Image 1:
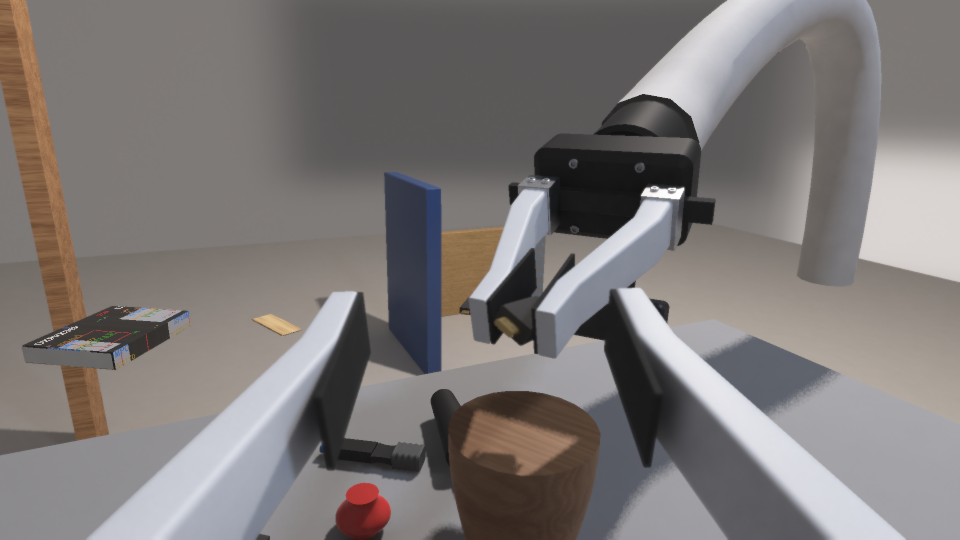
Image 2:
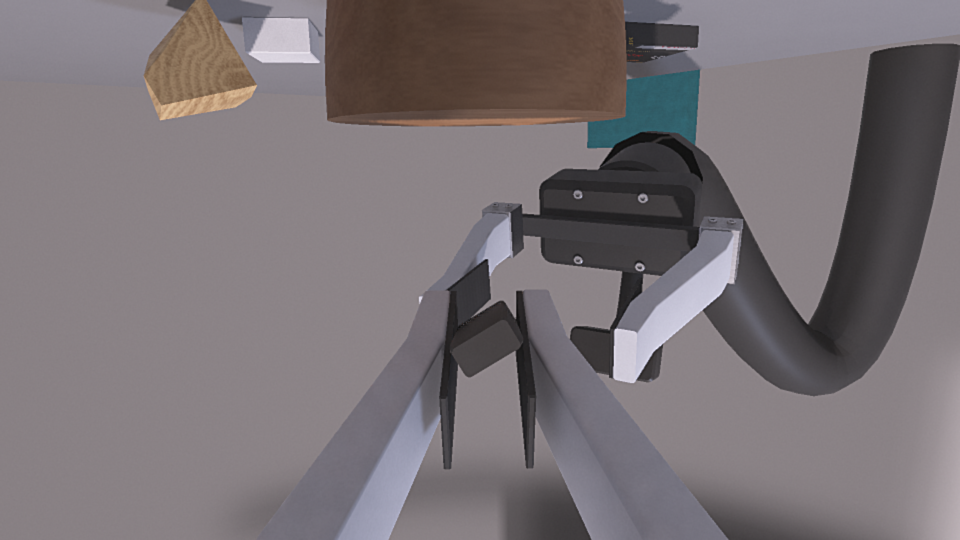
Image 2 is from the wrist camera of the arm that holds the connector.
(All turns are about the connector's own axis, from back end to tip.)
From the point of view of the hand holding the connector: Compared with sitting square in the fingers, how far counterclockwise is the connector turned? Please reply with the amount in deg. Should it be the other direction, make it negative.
30

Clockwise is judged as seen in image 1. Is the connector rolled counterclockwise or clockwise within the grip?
clockwise

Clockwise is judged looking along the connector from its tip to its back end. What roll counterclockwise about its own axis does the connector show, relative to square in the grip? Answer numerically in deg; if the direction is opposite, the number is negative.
-30
